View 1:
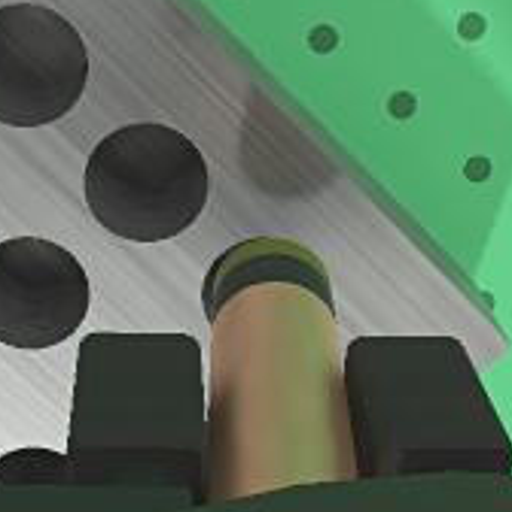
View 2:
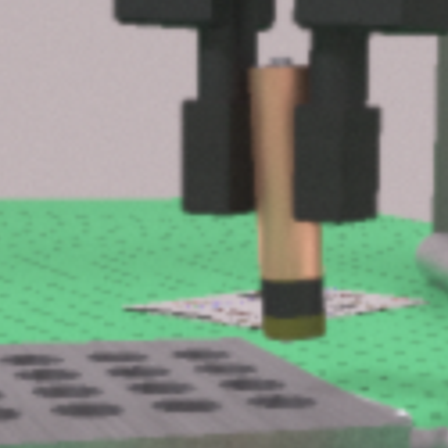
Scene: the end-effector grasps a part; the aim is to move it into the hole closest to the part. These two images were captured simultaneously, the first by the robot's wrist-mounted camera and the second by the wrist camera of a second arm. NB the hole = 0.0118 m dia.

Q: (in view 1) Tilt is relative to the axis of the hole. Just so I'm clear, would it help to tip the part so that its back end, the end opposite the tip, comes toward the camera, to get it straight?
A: Yes
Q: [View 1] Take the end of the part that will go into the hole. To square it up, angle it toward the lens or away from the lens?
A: Away from the lens
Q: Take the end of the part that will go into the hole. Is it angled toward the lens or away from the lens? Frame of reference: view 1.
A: Toward the lens
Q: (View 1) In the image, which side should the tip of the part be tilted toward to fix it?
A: Left
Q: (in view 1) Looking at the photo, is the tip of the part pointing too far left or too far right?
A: It's pointing too far right.
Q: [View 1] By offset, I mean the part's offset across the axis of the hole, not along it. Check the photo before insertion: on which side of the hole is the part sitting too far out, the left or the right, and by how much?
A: The right, 1 mm
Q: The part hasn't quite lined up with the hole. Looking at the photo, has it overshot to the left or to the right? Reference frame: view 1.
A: It has overshot to the right.
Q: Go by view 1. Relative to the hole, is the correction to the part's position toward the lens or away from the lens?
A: Away from the lens
